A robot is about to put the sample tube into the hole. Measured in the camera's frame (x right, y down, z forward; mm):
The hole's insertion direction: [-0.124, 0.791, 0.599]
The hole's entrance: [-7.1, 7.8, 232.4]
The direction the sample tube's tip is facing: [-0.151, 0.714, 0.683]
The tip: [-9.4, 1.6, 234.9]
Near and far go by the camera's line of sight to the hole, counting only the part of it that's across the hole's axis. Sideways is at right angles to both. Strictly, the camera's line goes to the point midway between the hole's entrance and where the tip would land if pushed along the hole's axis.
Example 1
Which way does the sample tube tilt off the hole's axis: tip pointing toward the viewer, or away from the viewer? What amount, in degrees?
away, 6.5°
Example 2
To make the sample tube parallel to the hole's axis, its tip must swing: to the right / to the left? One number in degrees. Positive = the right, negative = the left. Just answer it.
1.9
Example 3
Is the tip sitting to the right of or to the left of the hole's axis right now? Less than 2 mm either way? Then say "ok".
left
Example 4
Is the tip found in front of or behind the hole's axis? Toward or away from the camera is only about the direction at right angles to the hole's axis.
behind
